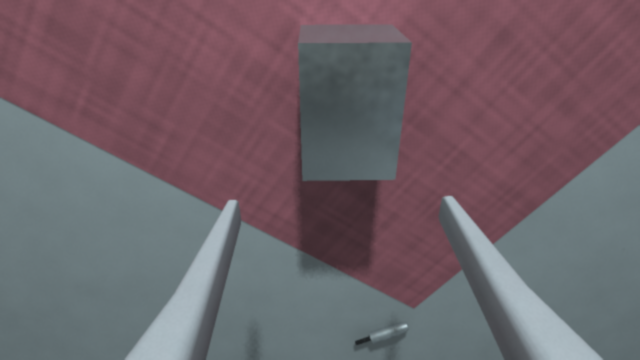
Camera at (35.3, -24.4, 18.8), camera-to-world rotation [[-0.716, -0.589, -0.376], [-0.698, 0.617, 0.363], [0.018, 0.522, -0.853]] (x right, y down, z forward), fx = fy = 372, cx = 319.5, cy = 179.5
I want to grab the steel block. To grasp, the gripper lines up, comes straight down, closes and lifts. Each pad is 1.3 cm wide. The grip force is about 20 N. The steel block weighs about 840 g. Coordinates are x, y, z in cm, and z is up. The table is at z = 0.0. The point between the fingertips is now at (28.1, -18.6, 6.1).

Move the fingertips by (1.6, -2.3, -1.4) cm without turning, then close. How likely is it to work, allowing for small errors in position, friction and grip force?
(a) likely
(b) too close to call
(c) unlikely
c

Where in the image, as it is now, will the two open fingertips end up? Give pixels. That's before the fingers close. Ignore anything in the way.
(250, 136) and (452, 133)

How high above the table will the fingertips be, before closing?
4.7 cm

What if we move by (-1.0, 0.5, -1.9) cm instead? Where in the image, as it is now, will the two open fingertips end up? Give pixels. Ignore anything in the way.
(255, 204) and (431, 201)

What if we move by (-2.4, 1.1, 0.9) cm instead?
(266, 269) and (459, 265)

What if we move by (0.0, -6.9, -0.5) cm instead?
(359, 92) and (590, 88)

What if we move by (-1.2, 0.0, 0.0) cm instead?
(262, 226) and (456, 222)

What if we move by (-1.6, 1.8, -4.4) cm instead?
(256, 199) and (408, 196)

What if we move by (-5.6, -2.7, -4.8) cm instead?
(363, 187) and (512, 184)

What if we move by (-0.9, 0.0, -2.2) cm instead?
(262, 194) and (438, 191)
